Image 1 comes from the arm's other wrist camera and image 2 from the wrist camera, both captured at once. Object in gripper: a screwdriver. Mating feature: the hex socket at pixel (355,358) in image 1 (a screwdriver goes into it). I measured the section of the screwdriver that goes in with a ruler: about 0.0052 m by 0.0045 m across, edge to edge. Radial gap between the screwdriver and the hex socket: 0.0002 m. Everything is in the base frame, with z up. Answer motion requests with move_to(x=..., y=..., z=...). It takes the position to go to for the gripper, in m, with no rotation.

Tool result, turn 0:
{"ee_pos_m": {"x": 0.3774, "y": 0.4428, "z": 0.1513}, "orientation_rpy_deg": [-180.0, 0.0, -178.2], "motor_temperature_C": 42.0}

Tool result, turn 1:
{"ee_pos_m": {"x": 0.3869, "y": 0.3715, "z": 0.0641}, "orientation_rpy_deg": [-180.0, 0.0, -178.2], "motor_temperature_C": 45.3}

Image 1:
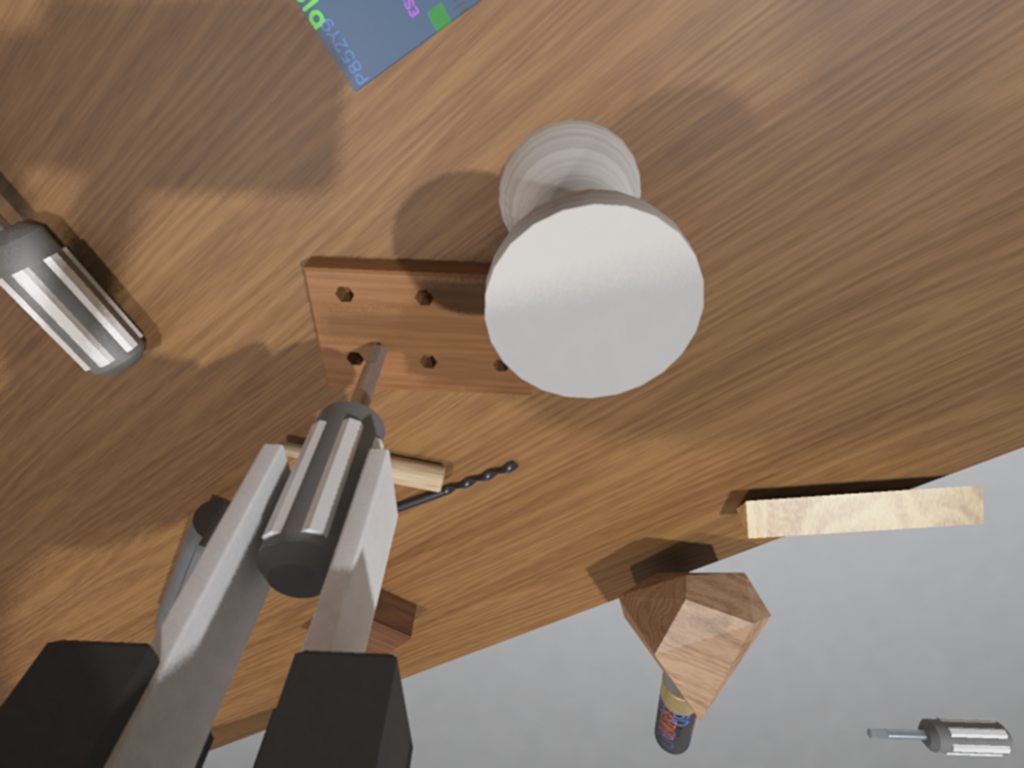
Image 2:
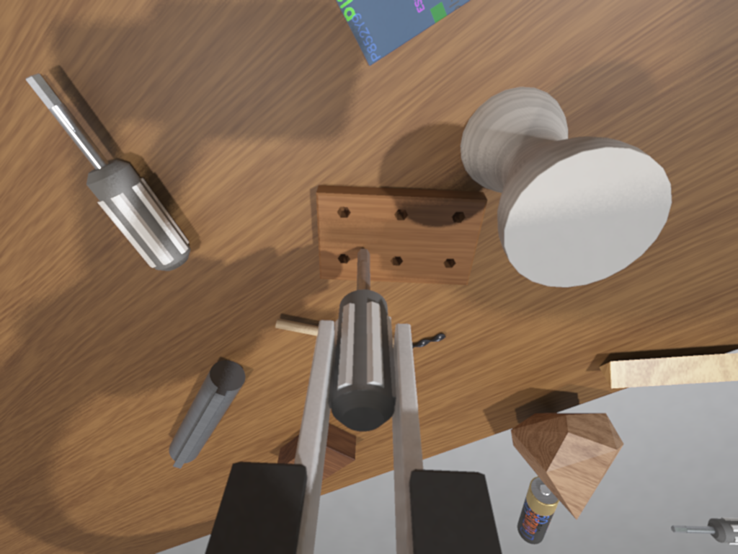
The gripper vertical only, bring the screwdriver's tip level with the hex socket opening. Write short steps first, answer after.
Now at {"x": 0.3869, "y": 0.3715, "z": 0.0641}
Move by {"x": 0.0000, "y": 0.0000, "z": -0.0028}
x: 0.3869 + 0.0000 = 0.3869
y: 0.3715 + 0.0000 = 0.3715
z: 0.0641 - 0.0028 = 0.0613
Answer: move_to(x=0.3869, y=0.3715, z=0.0613)

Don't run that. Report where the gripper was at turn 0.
{"x": 0.3774, "y": 0.4428, "z": 0.1513}

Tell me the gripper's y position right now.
0.3715 m
